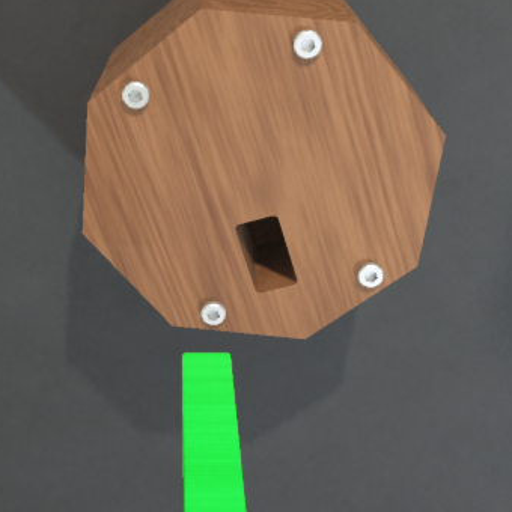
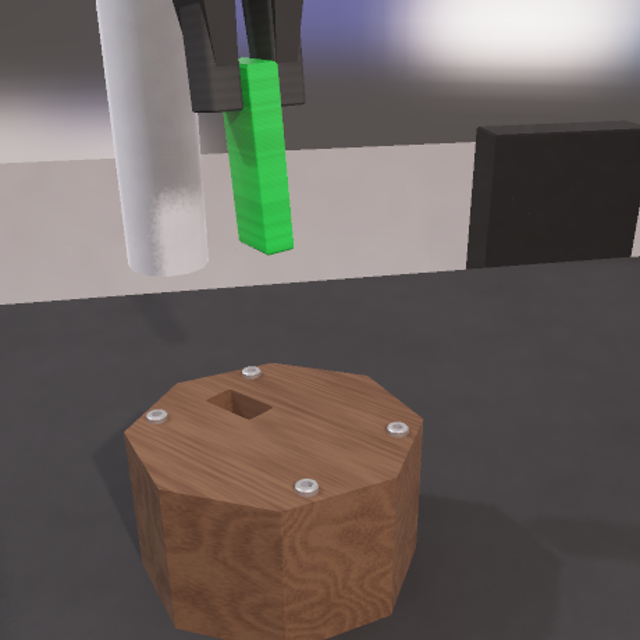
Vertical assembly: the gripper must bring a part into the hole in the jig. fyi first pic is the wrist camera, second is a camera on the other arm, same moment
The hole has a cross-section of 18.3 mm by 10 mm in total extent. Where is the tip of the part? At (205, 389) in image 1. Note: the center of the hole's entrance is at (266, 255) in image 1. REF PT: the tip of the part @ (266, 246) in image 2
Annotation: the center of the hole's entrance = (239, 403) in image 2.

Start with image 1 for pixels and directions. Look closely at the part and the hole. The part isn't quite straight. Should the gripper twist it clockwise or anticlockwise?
anticlockwise
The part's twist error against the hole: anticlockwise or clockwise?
The twist error is clockwise.
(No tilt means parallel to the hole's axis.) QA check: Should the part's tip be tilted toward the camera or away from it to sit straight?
The tip should be tilted 2° away from the camera.
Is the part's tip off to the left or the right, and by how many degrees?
The left, 3°
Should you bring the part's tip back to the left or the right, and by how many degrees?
The right, 3°
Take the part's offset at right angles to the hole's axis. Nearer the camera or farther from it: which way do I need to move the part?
Nearer the camera.
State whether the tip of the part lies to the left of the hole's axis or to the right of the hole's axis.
Left
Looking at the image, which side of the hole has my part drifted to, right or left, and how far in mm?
Left, 13 mm
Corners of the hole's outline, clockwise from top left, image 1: (233, 225), (277, 214), (298, 283), (256, 293)
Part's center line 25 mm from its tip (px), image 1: (211, 498)
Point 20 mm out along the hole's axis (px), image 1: (271, 303)
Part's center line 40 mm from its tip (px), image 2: (249, 90)
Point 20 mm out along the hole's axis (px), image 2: (235, 339)
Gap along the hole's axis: 43 mm
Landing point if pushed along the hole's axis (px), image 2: (272, 388)
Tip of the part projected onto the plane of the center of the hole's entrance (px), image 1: (210, 267)
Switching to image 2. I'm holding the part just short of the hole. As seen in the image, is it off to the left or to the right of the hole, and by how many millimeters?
To the right, 10 mm
